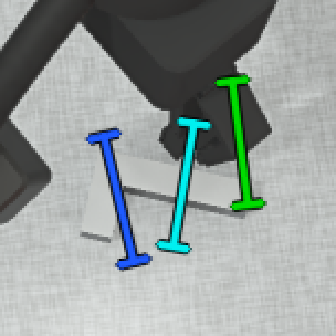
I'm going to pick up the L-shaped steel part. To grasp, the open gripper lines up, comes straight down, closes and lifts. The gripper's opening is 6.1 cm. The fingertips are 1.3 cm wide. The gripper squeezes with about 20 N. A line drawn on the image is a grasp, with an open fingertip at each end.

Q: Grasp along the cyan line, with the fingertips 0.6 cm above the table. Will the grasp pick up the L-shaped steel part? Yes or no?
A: Yes
